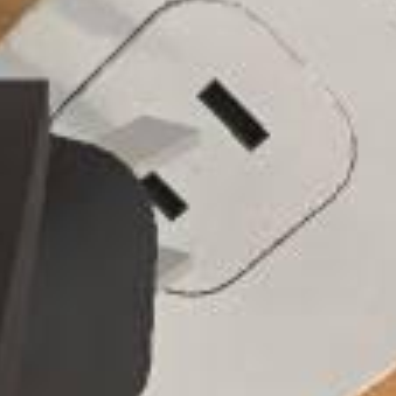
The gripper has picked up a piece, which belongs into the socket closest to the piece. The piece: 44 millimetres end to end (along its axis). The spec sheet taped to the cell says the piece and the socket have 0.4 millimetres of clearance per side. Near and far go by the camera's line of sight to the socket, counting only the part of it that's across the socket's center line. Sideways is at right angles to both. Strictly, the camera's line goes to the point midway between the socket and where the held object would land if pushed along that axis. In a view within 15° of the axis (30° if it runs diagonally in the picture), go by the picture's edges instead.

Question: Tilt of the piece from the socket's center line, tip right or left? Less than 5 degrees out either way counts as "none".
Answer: right
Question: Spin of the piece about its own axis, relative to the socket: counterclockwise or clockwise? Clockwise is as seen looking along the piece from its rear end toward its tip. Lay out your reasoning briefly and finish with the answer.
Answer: Across its tip, its midline runs from (166, 259) to (174, 120)
Matched to the socket, that would run from (126, 230) to (216, 149)
So it's rolled about 41° counterclockwise
Answer: counterclockwise
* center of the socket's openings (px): (192, 152)
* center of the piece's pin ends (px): (170, 190)
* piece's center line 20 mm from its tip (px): (47, 265)
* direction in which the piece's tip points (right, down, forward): [0.50, -0.22, 0.84]
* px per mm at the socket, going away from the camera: 8.4
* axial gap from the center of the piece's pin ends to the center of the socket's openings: 8.4 mm
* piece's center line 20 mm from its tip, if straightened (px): (85, 295)
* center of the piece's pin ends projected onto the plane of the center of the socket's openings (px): (199, 154)
